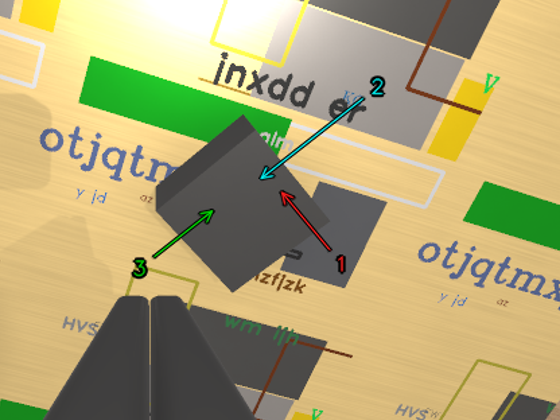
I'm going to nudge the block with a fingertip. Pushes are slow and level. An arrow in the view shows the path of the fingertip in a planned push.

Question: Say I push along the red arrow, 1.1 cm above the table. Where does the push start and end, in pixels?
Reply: From (329, 249) to (282, 192)

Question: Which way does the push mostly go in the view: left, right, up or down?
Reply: up

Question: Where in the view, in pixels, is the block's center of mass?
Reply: (237, 203)

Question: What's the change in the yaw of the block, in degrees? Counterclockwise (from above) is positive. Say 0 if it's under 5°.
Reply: 22
